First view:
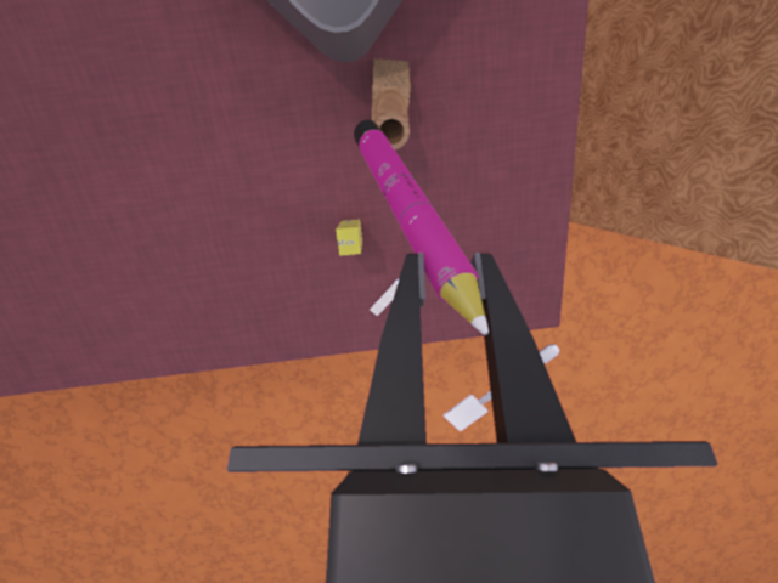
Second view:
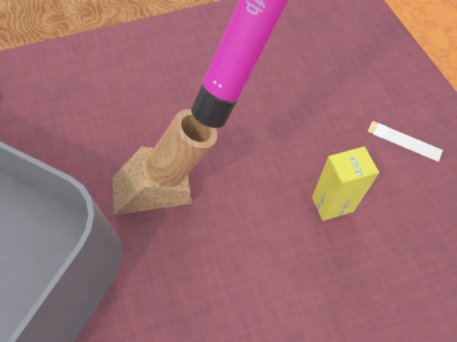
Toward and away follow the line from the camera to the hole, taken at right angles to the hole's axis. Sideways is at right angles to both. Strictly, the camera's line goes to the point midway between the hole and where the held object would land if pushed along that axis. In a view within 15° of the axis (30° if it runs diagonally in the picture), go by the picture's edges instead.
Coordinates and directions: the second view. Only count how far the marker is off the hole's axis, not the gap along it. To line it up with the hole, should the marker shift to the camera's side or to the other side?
the other side
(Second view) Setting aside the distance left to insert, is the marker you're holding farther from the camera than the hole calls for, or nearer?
Nearer
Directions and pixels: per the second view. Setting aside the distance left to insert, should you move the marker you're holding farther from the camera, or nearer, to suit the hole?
Farther
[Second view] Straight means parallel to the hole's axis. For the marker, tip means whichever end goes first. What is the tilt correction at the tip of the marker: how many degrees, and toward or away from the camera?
12.7° away from the camera
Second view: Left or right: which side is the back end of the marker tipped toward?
Left
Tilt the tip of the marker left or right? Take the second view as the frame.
Left
